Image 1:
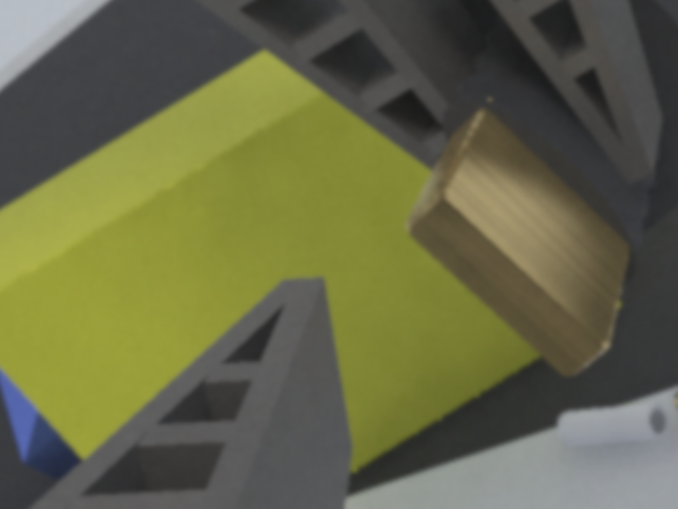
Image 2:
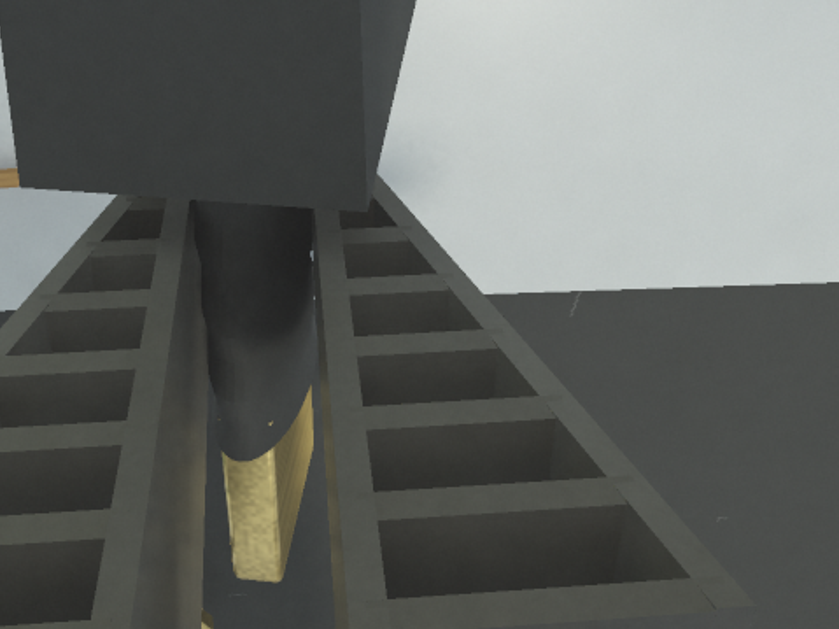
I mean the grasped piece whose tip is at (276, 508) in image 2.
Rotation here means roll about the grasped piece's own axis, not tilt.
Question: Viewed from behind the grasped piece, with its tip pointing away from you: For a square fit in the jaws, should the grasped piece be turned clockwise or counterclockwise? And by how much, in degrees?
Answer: Counterclockwise, 12°
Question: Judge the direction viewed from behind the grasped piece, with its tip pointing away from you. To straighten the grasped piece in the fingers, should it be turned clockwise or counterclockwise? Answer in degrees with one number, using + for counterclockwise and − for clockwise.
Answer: 12
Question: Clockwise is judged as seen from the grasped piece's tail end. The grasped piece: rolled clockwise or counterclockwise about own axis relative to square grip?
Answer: Clockwise
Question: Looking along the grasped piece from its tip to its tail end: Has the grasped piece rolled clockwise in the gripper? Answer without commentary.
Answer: No
